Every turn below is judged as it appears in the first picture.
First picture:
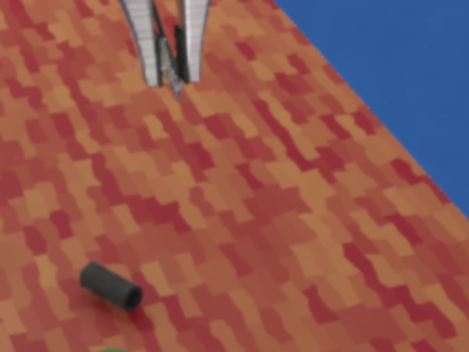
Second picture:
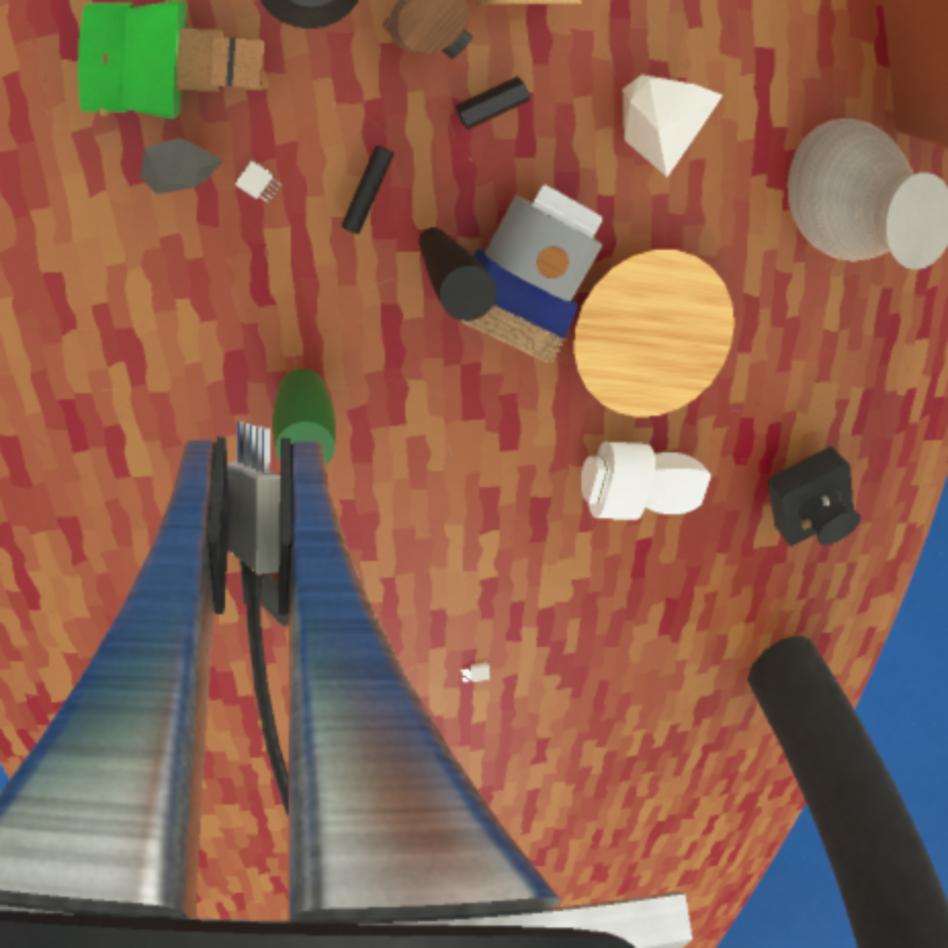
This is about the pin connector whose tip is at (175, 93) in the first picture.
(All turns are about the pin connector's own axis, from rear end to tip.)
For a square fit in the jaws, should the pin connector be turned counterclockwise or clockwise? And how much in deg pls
20° clockwise

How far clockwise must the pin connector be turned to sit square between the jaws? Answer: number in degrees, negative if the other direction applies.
+20
